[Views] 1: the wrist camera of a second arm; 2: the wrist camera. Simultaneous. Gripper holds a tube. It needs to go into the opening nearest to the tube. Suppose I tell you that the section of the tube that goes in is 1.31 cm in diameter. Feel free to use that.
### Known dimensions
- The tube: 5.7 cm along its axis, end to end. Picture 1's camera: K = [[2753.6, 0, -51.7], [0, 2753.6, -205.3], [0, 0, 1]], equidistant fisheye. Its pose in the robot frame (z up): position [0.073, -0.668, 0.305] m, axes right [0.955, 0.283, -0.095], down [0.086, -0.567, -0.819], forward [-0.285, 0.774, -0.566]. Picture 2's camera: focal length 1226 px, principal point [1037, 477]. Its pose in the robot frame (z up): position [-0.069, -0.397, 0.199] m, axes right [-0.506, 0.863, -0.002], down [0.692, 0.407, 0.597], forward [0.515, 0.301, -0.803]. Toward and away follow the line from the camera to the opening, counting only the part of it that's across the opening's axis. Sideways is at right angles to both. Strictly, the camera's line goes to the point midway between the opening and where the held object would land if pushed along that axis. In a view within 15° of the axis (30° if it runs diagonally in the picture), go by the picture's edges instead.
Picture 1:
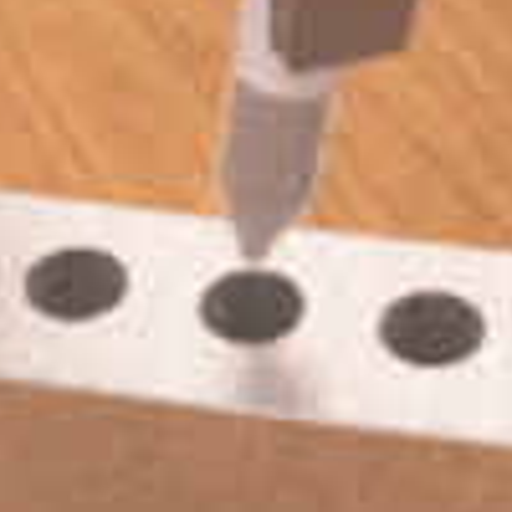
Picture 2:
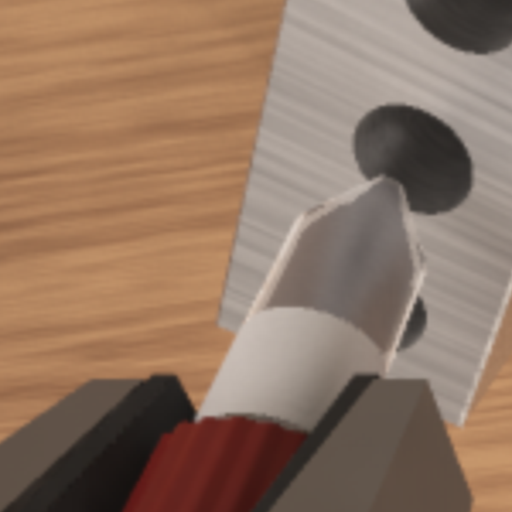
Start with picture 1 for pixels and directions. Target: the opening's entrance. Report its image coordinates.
[252, 306]
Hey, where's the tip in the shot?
[250, 260]
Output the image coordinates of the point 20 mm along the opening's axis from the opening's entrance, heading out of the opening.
[248, 189]
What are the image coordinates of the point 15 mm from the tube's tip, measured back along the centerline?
[269, 160]
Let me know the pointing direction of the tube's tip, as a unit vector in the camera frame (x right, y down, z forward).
[-0.09, 0.89, 0.45]
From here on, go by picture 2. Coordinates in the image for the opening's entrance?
[413, 160]
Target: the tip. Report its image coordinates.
[388, 188]
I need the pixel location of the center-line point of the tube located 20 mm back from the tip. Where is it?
[337, 303]
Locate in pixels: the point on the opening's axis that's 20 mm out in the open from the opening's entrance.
[336, 233]
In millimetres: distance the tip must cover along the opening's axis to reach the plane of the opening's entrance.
7.8 mm
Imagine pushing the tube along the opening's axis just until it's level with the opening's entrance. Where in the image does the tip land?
[416, 161]
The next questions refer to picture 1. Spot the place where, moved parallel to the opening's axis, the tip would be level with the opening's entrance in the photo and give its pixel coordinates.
[252, 304]
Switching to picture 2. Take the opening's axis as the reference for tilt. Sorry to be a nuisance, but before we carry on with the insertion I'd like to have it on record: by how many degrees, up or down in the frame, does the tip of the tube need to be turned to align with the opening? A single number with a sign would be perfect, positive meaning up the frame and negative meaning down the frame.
-12.8°
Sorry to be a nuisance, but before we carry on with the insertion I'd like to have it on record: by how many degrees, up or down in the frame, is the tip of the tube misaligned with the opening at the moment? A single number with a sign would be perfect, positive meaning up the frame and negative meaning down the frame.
+12.8°
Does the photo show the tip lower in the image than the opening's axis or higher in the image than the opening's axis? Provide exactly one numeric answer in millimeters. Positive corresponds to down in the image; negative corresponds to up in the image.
0.2
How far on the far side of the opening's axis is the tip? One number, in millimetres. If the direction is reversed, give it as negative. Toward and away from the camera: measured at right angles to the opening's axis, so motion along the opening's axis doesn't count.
-0.1
